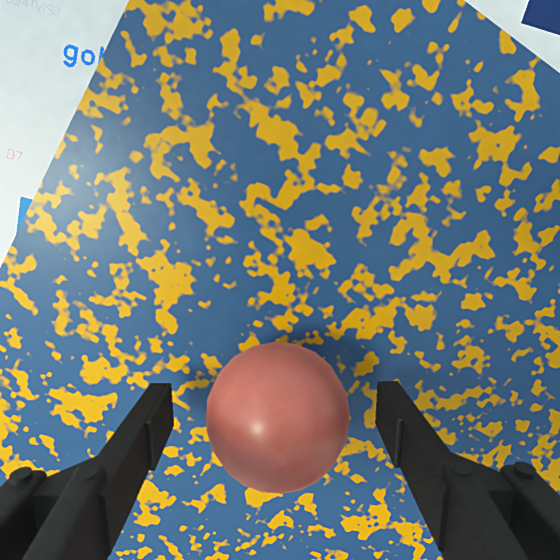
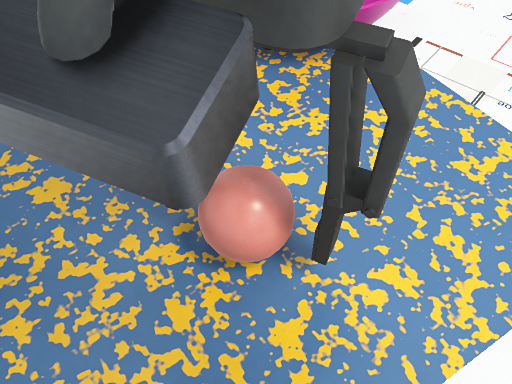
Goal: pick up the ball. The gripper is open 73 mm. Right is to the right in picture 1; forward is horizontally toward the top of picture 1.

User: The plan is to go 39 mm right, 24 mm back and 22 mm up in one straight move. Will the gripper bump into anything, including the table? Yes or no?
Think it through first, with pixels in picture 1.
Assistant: Path of the gripper's tip: [274, 403] to [397, 507]
Height above the table: 16 mm to 38 mm
After 18 mm, a finger hits the ball at [206, 419].
Answer: Yes
